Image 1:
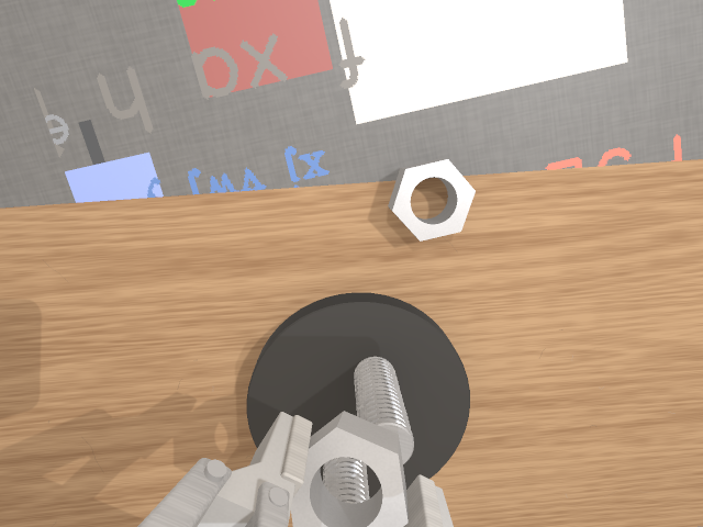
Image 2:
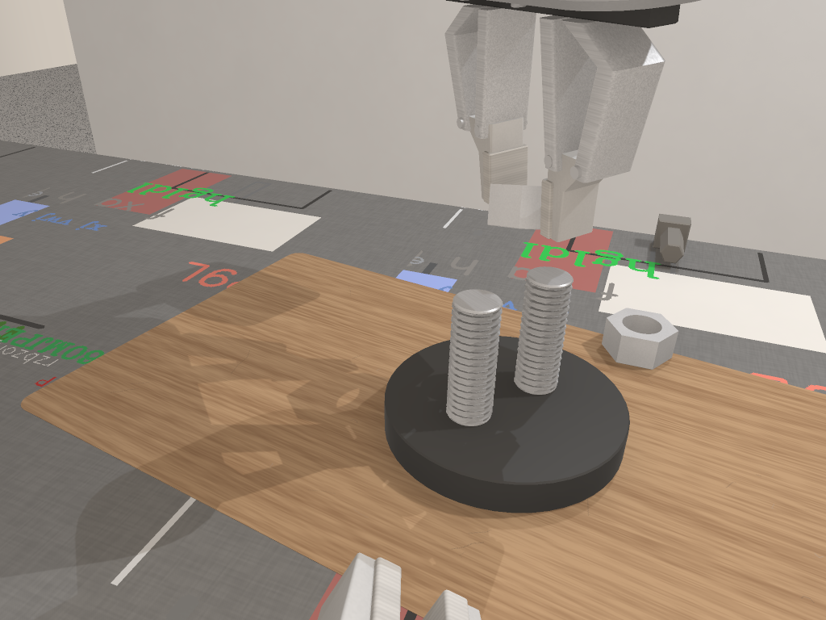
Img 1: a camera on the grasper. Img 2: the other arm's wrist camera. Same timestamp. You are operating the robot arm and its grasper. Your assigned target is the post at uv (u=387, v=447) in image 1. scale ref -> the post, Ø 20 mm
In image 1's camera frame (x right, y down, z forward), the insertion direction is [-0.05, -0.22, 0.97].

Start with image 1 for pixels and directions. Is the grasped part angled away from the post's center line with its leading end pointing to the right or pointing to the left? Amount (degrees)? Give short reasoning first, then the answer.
Leading end at (352, 469)
10 mm back along its center line: (348, 483)
If it were straight, that would be at (353, 492)
The difference has a component of 3.7 px to the left
At about 3.42 px/mm, that's 3.7 / 3.42 = 1.1 mm
Its back end leans asin(1.1 / 10) = 6° that way, so its leading end points to the right
Final answer: 6 degrees right

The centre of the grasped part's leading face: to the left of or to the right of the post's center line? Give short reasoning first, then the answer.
Leading end at (352, 469), post at (387, 447)
Gap along the axis ≈ 17.2 mm
Pushed straight on, it lands at (350, 436)
Its miss has a component of 35.3 px to the left
Scale that way ≈ 2.84 px/mm
Offset = 35.3 / 2.84 = 12.4 mm
Final answer: Left

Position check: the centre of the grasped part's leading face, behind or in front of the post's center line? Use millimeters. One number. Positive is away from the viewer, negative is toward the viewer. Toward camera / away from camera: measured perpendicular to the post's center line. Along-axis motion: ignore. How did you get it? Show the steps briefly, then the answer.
Image 1: leading end at (352, 469), post at (387, 447)
Image 2: leading end at (530, 227), post at (549, 275)
Let g be the gap along the axis, d the offset away from image 1's camera, and s the offset to the right in image 1
s ≈ -12.5 mm
In image 1 it looks 4.5 mm out along the axis: 0.59 g + 0.81 d + 0.05 s = 4.5
In image 2 it looks 19.4 mm out along the axis: 0.91 g - 0.41 d - 0.1 s = 19.4
Solving: g = 17.2 mm, d = -6.2 mm
Final answer: -6.2

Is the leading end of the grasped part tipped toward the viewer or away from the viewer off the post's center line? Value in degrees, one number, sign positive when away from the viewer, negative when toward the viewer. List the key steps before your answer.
If it were straight, the grasped part would be seen about 38° from end-on
It's seen about 22° from end-on
Its back end leans 38 - 22 = 16° toward the viewer, so its leading end points away from the viewer
Final answer: +16

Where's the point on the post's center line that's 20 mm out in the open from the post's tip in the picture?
(394, 487)

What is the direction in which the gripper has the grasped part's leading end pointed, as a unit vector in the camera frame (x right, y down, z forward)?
[0.09, 0.05, 0.99]

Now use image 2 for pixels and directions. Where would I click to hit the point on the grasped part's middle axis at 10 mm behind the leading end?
(532, 203)

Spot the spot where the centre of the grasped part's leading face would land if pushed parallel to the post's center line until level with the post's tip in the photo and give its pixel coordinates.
(526, 264)

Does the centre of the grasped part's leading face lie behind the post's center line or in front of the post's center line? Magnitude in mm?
9.1 mm behind

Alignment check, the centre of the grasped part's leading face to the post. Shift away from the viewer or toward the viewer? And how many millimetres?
9.1 mm toward
